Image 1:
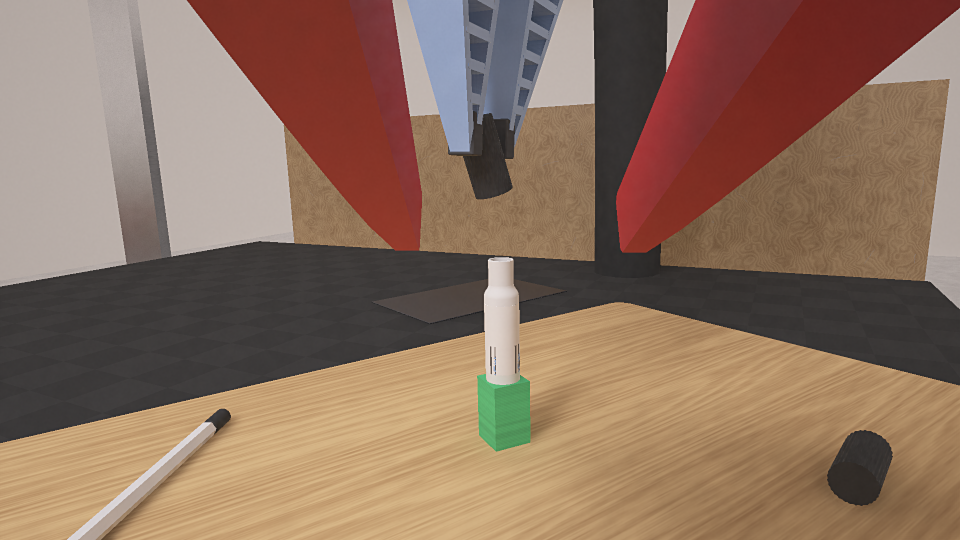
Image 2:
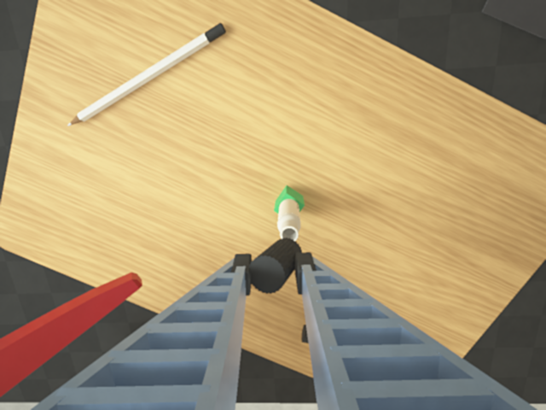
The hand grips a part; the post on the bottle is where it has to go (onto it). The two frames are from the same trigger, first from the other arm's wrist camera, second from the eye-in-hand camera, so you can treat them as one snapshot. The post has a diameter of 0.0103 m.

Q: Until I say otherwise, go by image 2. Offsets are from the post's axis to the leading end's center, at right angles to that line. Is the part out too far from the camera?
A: No
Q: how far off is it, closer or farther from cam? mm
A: closer, 1.6 mm
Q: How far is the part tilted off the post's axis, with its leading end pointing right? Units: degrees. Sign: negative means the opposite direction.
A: 15
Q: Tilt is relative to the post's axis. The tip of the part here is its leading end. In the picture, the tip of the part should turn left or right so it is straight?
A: left
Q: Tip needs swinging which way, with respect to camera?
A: Toward the camera.
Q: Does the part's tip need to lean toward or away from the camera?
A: It needs to lean toward the camera.
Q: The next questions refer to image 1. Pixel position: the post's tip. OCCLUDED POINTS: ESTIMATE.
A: x=500, y=259
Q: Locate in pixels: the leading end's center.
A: x=494, y=192
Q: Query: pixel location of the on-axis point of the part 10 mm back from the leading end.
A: x=487, y=168
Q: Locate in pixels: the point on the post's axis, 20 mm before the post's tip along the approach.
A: x=499, y=210
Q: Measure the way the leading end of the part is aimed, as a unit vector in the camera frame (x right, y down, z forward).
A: [0.29, 0.90, 0.33]
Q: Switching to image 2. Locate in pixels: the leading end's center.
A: x=286, y=253
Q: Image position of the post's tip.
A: x=289, y=234
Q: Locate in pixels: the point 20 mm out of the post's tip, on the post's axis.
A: x=289, y=249
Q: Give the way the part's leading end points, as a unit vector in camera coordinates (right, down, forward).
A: [0.32, -0.13, 0.94]
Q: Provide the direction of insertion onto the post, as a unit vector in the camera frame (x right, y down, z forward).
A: [0.05, -0.29, 0.96]
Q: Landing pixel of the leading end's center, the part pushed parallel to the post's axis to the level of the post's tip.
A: x=287, y=232
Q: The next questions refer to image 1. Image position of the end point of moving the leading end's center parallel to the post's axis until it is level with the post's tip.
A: x=495, y=259
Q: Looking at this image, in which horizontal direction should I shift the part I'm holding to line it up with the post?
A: To the right.
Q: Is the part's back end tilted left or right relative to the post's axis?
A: left
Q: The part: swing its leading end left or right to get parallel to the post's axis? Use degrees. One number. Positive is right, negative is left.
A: -15
